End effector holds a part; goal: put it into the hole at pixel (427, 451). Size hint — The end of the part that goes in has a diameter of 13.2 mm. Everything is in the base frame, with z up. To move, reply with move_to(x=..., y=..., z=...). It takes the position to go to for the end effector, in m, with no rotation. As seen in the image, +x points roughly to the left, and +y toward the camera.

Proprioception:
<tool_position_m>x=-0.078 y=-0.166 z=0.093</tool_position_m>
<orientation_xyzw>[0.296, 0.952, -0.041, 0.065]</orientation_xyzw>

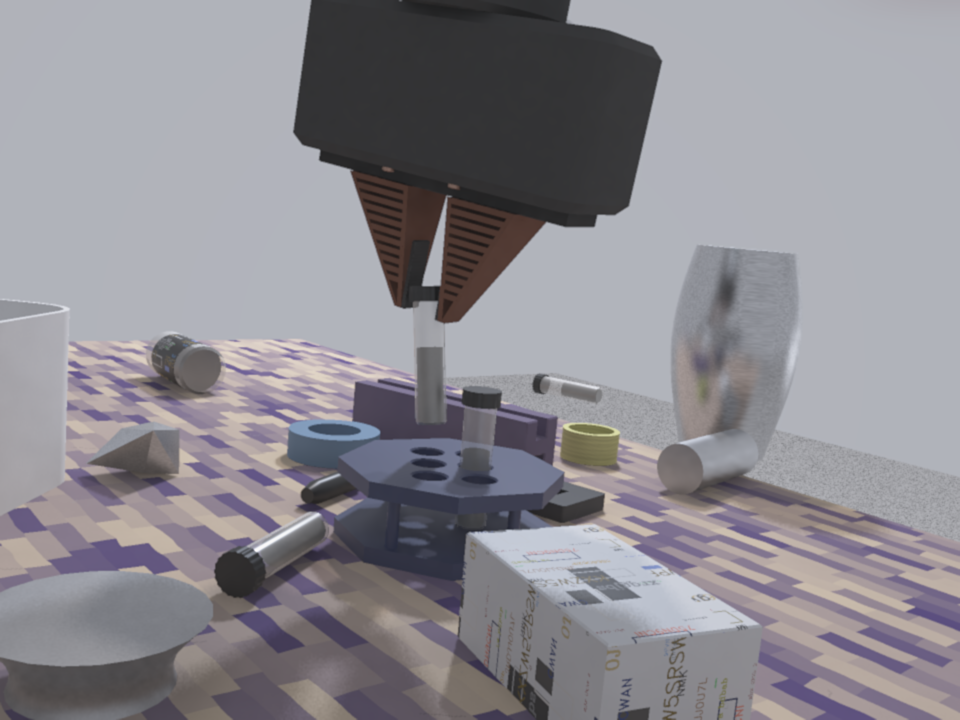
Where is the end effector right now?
x=-0.078 y=-0.166 z=0.093
